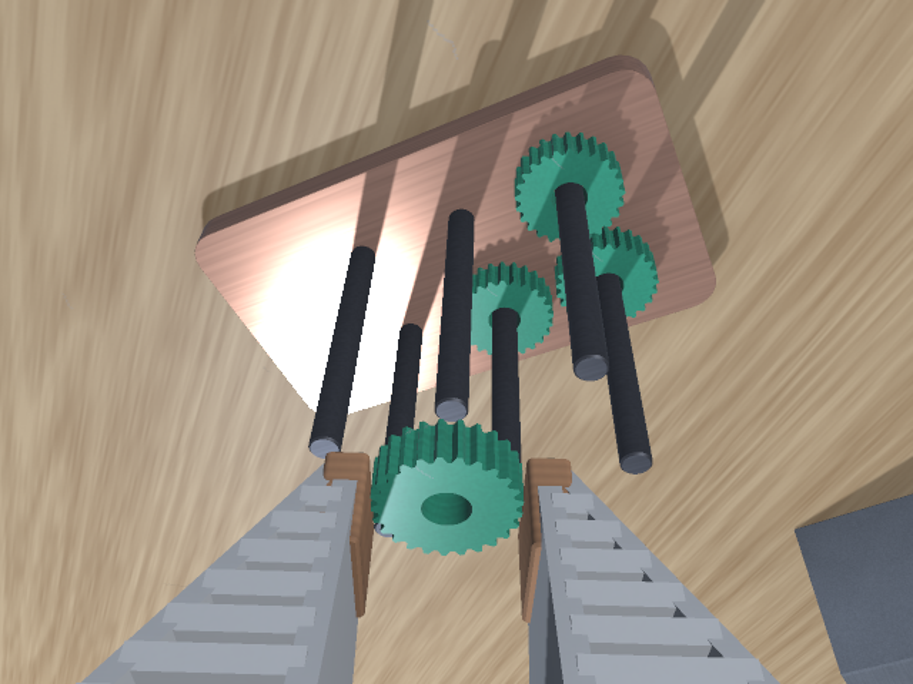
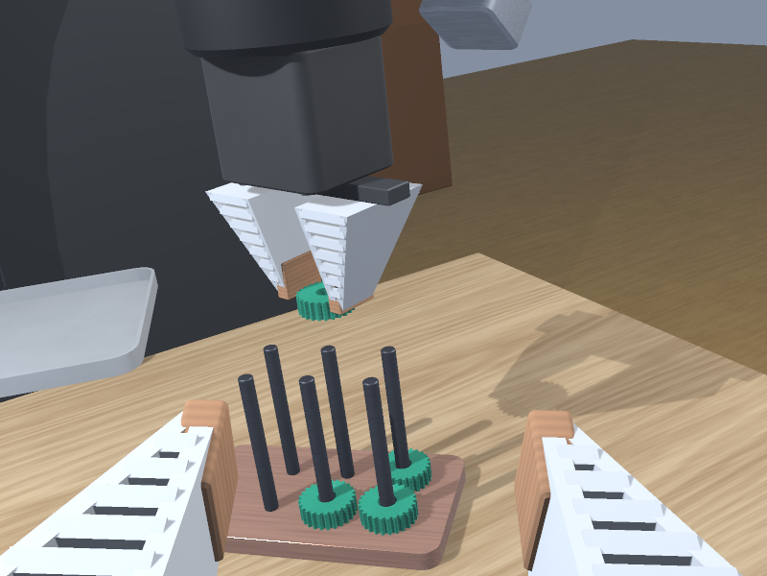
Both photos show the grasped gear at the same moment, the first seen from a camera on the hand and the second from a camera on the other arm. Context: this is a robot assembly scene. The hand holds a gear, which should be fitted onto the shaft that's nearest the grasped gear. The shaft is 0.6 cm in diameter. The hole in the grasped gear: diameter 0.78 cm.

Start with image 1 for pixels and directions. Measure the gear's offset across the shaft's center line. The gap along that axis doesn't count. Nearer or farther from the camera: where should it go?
farther
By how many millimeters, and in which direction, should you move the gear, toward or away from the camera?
3.2 mm away from the camera
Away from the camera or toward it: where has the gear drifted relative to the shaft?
Toward it
